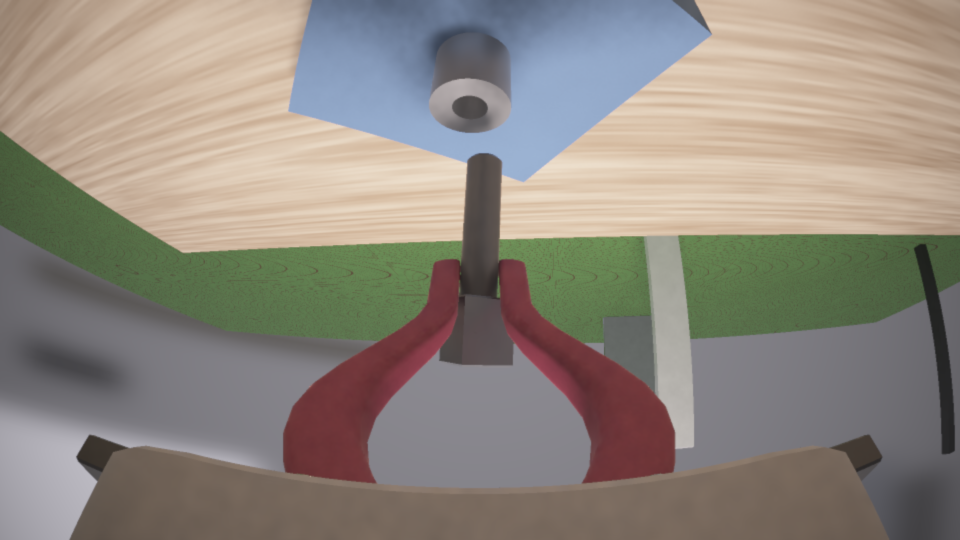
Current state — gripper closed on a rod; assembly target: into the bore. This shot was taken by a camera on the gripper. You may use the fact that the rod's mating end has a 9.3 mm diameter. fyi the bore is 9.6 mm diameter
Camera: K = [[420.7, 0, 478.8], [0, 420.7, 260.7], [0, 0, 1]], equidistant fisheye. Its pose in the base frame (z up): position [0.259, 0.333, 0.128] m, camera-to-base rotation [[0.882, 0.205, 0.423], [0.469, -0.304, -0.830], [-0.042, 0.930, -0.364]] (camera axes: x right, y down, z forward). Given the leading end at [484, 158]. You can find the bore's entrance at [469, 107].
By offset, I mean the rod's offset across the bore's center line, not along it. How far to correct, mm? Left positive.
4.7 mm
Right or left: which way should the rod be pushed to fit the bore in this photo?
It should be pushed to the left.
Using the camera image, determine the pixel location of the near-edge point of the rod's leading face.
[485, 152]
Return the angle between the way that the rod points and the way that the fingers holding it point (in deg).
47°
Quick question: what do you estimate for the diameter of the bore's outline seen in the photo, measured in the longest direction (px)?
36 px
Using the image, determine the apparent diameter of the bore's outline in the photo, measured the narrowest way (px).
24 px
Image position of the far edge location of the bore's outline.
[469, 119]
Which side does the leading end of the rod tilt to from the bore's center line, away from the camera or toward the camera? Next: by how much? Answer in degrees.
toward, 10°
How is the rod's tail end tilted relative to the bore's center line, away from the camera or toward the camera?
away
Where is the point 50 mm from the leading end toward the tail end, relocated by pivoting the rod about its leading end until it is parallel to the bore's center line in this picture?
[476, 350]
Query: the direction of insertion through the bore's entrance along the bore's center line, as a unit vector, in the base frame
[0.00, 0.00, -1.00]
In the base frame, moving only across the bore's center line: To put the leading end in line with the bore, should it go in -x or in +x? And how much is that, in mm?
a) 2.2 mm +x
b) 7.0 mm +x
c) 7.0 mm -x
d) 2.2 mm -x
c
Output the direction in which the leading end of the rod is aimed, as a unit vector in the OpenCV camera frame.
[0.05, -0.98, 0.19]
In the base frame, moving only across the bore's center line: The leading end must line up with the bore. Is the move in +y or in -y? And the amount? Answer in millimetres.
+y, 3.6 mm
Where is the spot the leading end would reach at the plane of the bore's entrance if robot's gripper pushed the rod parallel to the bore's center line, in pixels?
[486, 123]
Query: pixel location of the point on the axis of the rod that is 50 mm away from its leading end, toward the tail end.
[475, 353]
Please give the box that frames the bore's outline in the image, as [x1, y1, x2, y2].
[451, 95, 487, 119]
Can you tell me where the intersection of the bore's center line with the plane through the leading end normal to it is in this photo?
[467, 143]
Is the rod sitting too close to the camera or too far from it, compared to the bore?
Too far
